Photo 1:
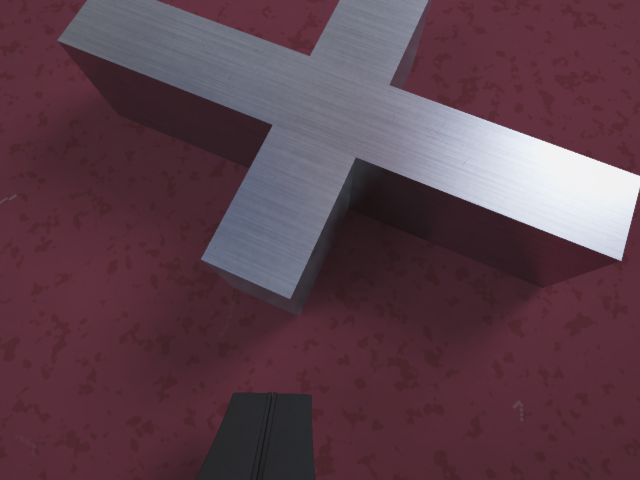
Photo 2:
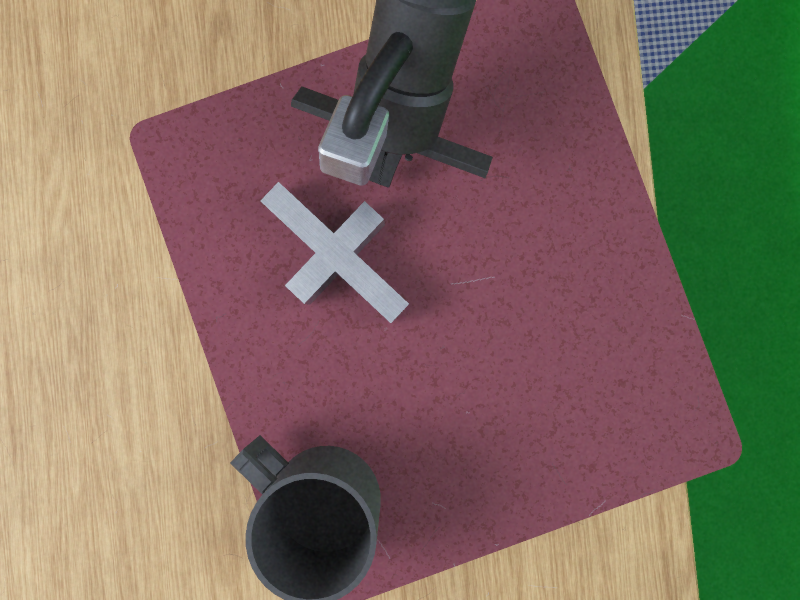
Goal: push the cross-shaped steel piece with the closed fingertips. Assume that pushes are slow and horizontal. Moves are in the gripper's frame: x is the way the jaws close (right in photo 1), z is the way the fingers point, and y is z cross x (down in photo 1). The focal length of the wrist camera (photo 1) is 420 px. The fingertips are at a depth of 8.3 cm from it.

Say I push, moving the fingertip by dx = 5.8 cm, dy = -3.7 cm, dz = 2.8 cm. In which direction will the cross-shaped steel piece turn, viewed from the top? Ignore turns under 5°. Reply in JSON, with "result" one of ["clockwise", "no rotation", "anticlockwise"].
{"result": "anticlockwise"}

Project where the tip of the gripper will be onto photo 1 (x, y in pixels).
[540, 187]

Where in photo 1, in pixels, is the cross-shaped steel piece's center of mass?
[330, 140]

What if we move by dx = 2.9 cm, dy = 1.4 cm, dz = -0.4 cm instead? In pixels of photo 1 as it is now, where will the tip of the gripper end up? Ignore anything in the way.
[417, 475]

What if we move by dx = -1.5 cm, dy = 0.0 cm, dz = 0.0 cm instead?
[196, 398]
